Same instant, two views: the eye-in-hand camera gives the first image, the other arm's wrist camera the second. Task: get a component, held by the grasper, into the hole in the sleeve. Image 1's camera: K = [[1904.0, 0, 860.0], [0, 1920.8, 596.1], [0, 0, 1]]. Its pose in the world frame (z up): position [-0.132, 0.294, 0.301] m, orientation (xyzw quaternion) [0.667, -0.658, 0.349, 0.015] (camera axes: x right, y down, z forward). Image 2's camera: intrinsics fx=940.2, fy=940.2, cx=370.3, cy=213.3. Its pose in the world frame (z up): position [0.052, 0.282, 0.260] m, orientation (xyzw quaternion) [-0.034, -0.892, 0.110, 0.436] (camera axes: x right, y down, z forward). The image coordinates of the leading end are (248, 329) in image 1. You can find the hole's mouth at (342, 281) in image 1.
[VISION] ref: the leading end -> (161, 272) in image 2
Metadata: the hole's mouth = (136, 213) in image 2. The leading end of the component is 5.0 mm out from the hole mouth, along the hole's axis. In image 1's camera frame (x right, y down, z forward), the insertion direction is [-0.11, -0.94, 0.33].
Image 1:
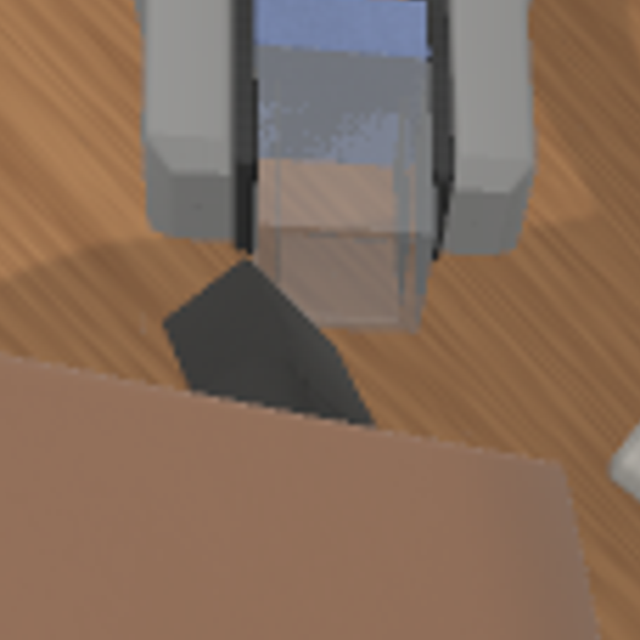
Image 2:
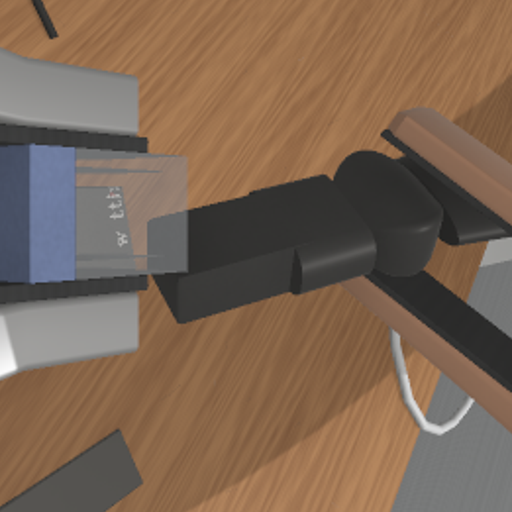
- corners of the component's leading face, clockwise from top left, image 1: (164, 319), (244, 256), (328, 340), (252, 399)
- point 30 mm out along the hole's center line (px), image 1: (350, 600)
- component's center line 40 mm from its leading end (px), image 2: (406, 206)
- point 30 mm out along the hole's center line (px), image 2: (274, 213)
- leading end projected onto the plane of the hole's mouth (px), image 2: (134, 274)
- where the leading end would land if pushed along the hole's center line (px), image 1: (248, 278)

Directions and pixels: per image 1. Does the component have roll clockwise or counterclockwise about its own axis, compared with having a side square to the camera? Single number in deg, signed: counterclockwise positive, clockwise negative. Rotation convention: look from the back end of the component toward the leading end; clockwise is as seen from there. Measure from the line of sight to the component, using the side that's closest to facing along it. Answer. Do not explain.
18.4

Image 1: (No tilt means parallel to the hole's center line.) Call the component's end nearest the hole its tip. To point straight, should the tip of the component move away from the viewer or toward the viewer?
toward

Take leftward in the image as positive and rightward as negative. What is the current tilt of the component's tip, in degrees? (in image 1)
14.3°

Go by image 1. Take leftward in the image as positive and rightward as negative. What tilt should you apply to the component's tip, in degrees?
-14.3°

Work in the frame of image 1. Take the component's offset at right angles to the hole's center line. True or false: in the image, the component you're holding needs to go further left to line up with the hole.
False

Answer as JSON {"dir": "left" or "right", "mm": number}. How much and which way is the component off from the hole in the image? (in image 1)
{"dir": "left", "mm": 8}

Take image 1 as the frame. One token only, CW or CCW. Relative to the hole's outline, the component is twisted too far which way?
CCW

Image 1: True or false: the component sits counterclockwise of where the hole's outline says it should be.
True.

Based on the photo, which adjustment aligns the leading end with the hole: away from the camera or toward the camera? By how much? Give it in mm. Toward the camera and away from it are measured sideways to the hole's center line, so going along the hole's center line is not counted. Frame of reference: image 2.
toward, 1 mm

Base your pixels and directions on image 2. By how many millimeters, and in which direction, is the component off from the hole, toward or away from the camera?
1 mm away from the camera
